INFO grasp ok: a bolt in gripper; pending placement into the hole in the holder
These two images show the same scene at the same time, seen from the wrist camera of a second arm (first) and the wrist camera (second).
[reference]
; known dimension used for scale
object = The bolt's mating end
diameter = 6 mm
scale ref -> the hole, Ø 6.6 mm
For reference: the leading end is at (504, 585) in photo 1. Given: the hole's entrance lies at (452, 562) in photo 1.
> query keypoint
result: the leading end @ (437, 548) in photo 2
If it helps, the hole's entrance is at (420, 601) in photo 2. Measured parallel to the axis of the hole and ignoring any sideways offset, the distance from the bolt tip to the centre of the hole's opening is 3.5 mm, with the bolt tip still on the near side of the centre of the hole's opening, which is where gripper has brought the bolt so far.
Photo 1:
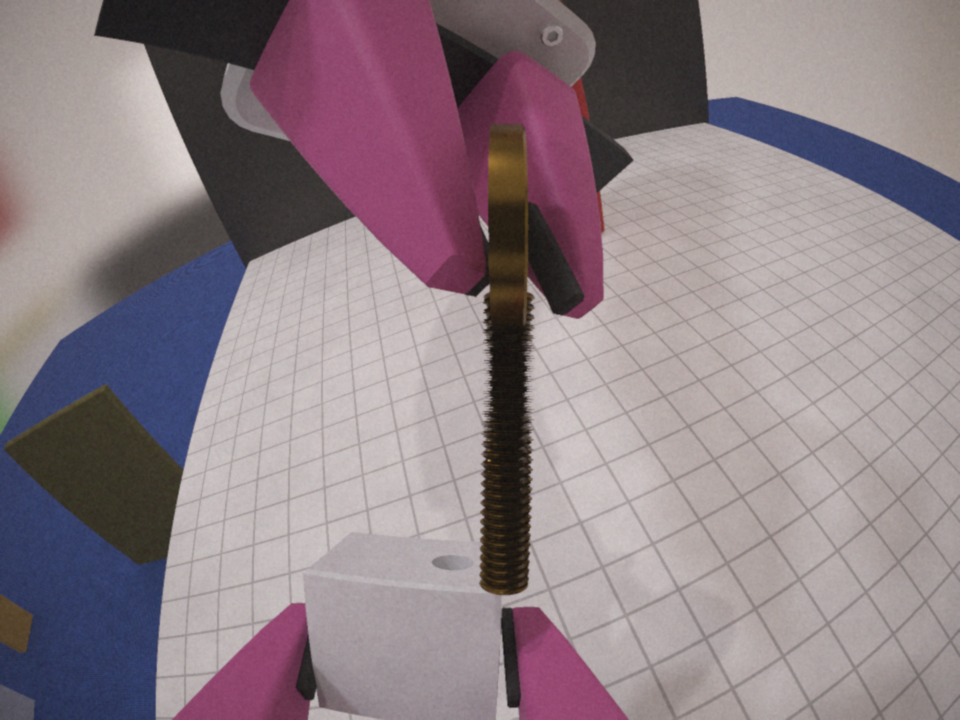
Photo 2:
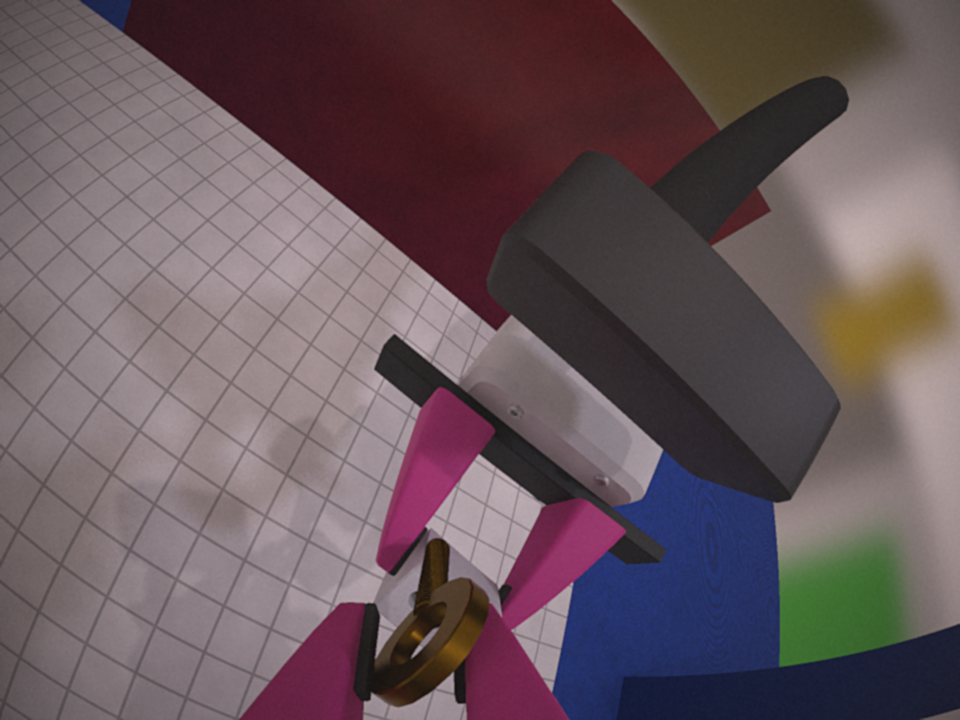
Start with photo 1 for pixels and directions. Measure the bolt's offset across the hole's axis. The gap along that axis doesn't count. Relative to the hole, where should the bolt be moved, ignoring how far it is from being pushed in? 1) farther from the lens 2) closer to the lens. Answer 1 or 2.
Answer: 1

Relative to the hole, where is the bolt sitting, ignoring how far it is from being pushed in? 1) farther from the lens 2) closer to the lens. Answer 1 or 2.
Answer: 2

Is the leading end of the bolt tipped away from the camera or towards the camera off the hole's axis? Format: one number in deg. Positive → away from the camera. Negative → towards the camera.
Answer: 1

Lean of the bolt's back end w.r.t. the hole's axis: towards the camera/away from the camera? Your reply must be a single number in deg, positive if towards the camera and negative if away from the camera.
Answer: 1
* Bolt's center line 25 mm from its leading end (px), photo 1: (508, 375)
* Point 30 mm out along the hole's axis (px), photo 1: (456, 367)
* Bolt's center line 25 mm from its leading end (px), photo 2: (432, 593)
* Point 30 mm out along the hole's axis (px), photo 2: (406, 666)
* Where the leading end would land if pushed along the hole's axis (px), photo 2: (438, 543)
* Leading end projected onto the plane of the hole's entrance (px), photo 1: (502, 610)

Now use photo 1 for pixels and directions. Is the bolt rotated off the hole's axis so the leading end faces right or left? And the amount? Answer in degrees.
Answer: 1° right
